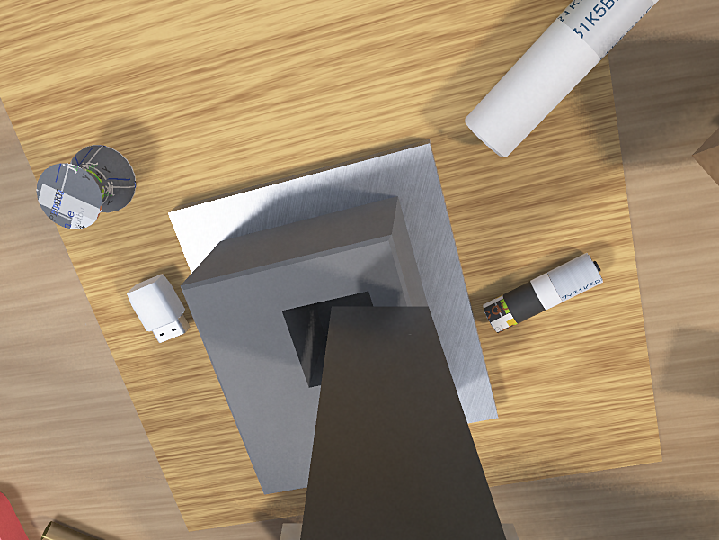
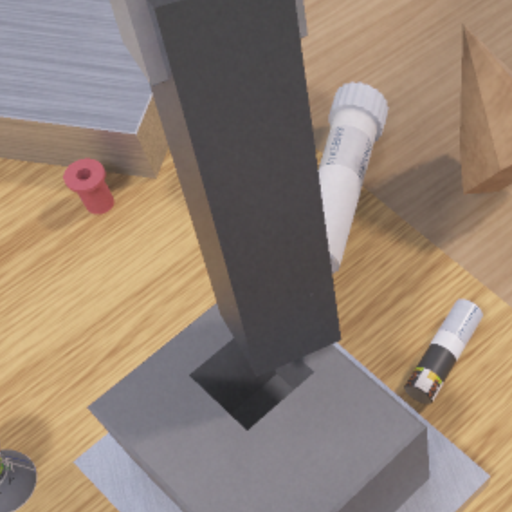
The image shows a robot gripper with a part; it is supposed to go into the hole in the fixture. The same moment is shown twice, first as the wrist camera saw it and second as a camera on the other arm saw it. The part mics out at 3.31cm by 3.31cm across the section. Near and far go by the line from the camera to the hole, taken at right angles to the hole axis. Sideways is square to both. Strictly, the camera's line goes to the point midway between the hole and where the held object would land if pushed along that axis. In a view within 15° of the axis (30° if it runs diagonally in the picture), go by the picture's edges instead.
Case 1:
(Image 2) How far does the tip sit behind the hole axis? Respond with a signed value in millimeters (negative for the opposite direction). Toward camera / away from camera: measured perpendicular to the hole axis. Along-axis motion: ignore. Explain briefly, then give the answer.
Image 2: tip at [280, 327], hole at [251, 373]
Image 1: tip at [379, 352], hole at [337, 341]
Let g be the gap along the axis, d the offset away from image 2's camera, and s the offset to the right in image 2
s ≈ 15.9 mm
In image 2 it looks 11.5 mm out along the axis: 0.51 g + 0.86 d - 0.04 s = 11.5
In image 1 it looks -0.2 mm out along the axis: 0.47 g - 0.87 d - 0.11 s = -0.2
Solving: g = 14.0 mm, d = 5.8 mm
Answer: 5.8

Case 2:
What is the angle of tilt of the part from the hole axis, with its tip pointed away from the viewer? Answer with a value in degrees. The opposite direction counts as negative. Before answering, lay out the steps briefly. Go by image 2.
If it were straight, the part would be seen about 33° from end-on
It's seen about 41° from end-on
Its rear end leans 41 - 33 = 8° away from the viewer, so its tip points toward the viewer
Answer: -8

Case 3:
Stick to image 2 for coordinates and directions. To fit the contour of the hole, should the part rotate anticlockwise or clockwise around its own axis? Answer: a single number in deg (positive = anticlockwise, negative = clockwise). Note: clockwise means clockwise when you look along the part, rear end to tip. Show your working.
Across its tip, its midline runs from [238, 345] to [321, 310]
Matched to the hole, that would run from [244, 352] to [314, 302]
So it's rolled about 16° clockwise
Answer: 16

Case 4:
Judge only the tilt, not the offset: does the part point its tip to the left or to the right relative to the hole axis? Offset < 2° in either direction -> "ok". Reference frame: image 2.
left
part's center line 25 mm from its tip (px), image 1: [382, 381]
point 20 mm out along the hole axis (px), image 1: [330, 367]
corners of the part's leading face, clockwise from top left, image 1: [331, 306], [428, 306], [426, 396], [332, 396]
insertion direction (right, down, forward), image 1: [0.10, -0.36, 0.93]
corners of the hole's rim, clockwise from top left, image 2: [188, 375], [255, 319], [314, 372], [247, 431]
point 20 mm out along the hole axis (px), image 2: [239, 346]
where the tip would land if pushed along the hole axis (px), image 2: [287, 346]
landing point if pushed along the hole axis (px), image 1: [382, 333]
